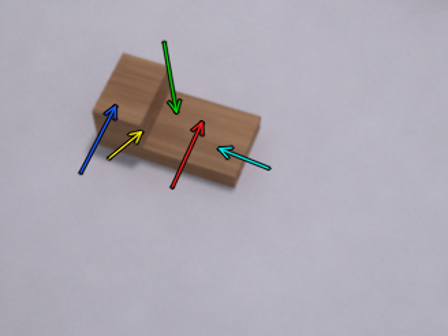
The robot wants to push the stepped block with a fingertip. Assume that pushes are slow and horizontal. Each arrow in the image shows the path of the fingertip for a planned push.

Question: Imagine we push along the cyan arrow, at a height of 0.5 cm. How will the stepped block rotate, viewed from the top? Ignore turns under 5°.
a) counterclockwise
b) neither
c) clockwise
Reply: b
